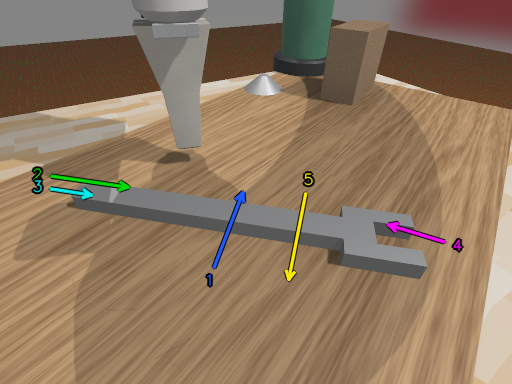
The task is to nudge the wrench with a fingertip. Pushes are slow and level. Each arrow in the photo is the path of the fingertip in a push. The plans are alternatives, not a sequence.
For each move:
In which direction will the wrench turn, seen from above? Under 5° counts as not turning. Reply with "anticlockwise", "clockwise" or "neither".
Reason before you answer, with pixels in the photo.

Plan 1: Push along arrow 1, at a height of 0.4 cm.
Center of mass: (248, 219)
Path: (214, 267) to (242, 192)
Looking along the push, its line passes 1.0 cm left of the center of mass.
Pushing on the left turns it clockwise.
Answer: clockwise

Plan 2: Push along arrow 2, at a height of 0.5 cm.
Center of mass: (248, 219)
Path: (51, 176) to (127, 187)
Looking along the push, its line passes 1.3 cm left of the center of mass.
The fingertip meets that side 76° from head-on, so it slides along it, and the force ends up near the center of mass.
Answer: neither
